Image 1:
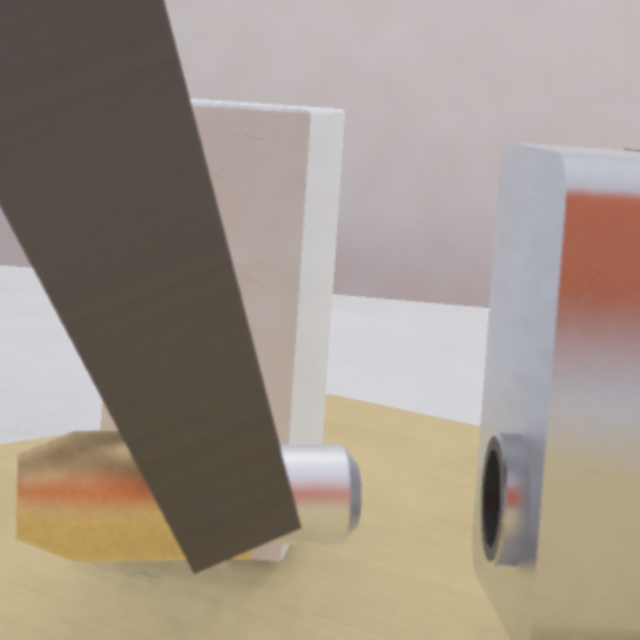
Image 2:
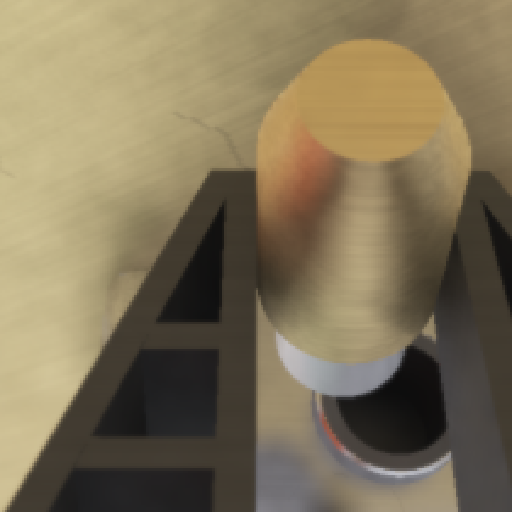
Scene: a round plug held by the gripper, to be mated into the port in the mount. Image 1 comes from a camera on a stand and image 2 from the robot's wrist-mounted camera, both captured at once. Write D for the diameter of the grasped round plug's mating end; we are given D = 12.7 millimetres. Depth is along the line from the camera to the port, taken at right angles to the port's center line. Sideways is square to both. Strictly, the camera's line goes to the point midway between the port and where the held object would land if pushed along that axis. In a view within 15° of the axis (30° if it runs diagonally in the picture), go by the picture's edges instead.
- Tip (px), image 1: [354, 493]
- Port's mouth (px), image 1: [491, 498]
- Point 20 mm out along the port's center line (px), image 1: [346, 491]
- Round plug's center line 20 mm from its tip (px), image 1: [201, 494]
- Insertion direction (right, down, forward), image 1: [1.00, 0.06, 0.07]
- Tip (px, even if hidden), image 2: [339, 343]
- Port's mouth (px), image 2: [395, 396]
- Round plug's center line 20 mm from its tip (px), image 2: [351, 249]
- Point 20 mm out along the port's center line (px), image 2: [435, 328]
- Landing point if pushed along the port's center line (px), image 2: [309, 410]
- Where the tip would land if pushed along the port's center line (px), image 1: [505, 501]
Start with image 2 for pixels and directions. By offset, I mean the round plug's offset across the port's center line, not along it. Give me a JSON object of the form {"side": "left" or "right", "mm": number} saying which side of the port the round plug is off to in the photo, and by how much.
{"side": "left", "mm": 8}
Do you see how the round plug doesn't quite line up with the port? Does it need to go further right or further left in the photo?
It needs to go further right.
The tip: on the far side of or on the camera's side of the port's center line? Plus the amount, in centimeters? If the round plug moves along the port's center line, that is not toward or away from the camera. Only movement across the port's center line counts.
0.6 cm to the camera's side
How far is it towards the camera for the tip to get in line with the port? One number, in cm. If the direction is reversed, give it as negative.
-0.6
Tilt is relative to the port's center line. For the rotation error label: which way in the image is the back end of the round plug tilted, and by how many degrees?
Left, 7°
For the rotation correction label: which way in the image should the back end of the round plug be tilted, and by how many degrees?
Right, 7°
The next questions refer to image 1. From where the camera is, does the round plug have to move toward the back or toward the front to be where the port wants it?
back
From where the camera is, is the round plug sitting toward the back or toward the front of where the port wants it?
front
